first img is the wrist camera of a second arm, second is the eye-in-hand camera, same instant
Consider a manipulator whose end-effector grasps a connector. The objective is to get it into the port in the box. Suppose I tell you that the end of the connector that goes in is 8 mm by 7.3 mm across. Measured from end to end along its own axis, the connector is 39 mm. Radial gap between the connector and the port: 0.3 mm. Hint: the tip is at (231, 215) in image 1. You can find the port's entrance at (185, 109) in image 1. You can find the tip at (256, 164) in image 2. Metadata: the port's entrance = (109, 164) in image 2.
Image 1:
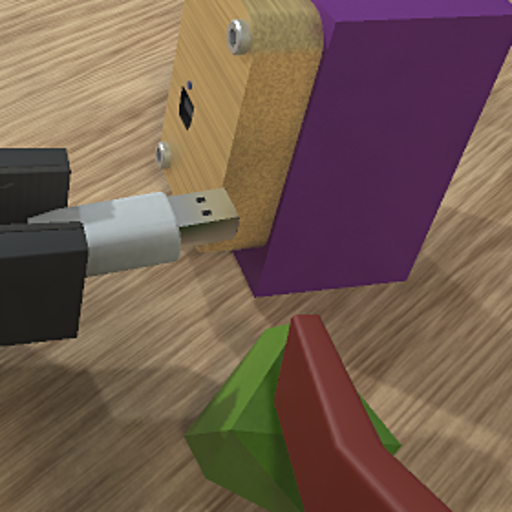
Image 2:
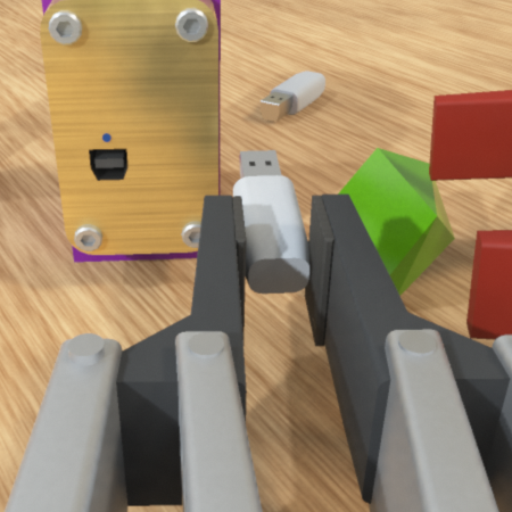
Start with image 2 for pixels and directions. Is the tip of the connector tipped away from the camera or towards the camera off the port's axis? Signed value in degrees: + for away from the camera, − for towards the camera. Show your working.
Tip at (256, 164)
30 mm back along its center line: (273, 246)
If it were straight, that would be at (273, 231)
The difference has a component of 14.9 px away from the camera
At about 4.42 px/mm, that's 14.9 / 4.42 = 3.4 mm
Its back end leans asin(3.4 / 30) = 7° that way, so its tip points towards the camera
=> -7
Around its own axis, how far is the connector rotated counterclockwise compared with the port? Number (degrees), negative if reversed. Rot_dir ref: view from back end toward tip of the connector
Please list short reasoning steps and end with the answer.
Across its tip, its midline runs from (239, 164) to (274, 163)
Matched to the port, that would run from (239, 164) to (274, 163)
So it's rolled about 0°
=> 0
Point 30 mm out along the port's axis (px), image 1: (55, 117)
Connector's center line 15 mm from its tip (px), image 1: (155, 228)
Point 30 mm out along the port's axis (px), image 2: (97, 232)
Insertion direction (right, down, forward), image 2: [-0.04, -0.51, 0.86]
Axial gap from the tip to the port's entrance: 1.5 mm
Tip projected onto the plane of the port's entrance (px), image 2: (256, 161)
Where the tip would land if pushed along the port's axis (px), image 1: (238, 214)
